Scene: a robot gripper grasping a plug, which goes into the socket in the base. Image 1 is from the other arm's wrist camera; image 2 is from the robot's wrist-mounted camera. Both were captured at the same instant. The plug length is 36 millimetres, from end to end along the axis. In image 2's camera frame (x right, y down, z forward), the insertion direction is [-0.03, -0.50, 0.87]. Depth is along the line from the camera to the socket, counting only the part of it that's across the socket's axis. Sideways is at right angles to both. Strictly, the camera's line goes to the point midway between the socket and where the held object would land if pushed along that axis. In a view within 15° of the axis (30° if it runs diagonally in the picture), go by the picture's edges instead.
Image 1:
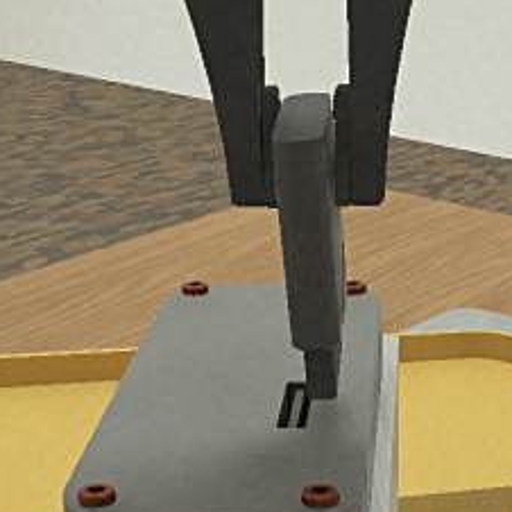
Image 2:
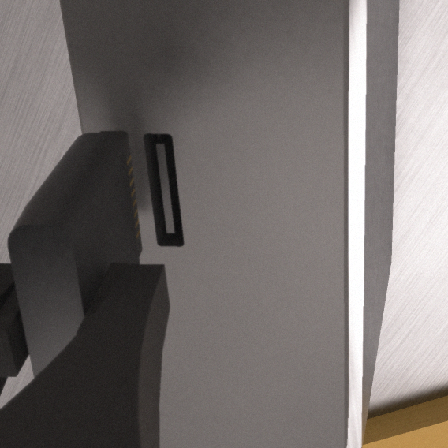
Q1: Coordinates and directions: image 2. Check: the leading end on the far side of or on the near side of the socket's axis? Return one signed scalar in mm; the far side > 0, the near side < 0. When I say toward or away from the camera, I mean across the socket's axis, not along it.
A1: -0.1
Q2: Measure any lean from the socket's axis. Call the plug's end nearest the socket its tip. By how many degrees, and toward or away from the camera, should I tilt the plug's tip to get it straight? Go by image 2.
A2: 5 degrees, toward the camera.
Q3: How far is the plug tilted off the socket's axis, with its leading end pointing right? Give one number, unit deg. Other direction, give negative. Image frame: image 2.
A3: -1
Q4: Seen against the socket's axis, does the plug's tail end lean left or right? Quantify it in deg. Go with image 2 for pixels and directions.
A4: Right, 1°
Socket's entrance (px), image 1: (296, 403)
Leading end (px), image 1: (325, 372)
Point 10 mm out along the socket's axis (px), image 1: (293, 337)
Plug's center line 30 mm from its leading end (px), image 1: (306, 159)
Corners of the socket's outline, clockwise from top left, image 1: (286, 381), (315, 381), (305, 428), (275, 428)
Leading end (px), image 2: (121, 193)
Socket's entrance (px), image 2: (164, 192)
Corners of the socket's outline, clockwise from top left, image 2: (142, 133), (172, 133), (184, 246), (157, 246)
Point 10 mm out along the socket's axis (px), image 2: (149, 224)
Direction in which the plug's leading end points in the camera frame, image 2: [-0.09, -0.43, 0.90]
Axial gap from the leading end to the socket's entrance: 5.8 mm
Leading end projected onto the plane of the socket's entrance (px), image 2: (131, 175)
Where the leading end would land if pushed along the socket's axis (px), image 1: (326, 410)
